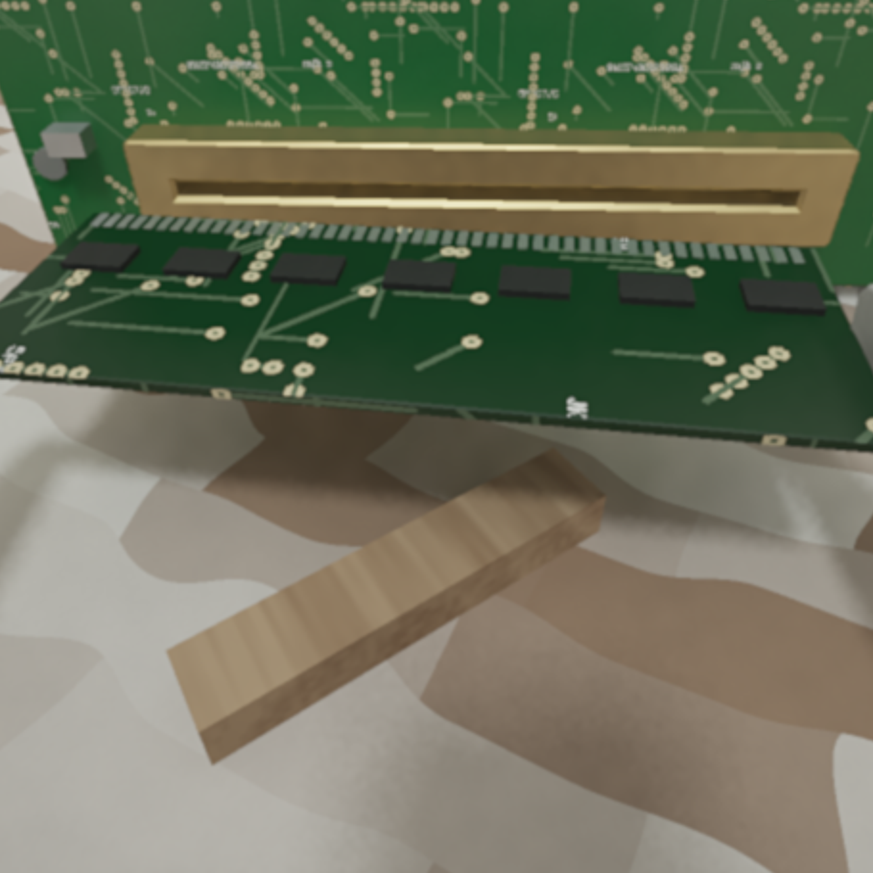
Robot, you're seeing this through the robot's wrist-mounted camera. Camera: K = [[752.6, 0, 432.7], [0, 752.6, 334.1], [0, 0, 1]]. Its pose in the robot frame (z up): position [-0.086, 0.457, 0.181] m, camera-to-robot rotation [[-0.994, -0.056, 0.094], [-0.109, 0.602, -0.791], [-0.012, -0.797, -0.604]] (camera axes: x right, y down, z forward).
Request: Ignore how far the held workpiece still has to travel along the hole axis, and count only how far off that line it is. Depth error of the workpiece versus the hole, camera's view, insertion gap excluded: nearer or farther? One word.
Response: nearer

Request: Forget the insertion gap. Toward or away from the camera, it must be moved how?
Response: Away from the camera

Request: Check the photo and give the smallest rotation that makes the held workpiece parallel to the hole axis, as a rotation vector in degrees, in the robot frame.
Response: [0, 0, 5]

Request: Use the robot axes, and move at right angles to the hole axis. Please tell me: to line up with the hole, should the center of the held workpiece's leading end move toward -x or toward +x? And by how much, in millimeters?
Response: 6.7 mm -x

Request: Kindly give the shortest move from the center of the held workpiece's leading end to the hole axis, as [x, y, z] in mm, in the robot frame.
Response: [-6.7, -0.3, -4.1]

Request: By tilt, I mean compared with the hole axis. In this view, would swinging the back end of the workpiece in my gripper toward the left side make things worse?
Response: Yes

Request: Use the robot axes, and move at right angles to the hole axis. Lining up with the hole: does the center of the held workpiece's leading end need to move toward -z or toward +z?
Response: -z

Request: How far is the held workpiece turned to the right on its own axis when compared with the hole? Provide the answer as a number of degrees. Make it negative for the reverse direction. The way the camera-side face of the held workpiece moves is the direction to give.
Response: -1

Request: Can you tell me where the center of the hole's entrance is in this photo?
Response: x=480, y=195

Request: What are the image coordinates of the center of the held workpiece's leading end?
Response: x=430, y=233

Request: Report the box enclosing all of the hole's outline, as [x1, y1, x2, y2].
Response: [182, 182, 792, 208]

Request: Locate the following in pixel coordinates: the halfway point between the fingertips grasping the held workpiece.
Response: x=394, y=346

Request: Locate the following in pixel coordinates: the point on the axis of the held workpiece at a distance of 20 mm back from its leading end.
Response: x=403, y=319

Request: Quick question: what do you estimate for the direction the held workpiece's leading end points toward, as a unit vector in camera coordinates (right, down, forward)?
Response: [0.15, -0.60, 0.78]

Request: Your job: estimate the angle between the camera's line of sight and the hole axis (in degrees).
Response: 27

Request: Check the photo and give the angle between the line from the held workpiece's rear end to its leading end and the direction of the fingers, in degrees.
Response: 13

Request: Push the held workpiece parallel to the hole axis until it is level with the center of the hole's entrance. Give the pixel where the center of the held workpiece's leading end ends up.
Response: x=438, y=171

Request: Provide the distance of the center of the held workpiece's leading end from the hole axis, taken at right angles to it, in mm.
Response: 7.8
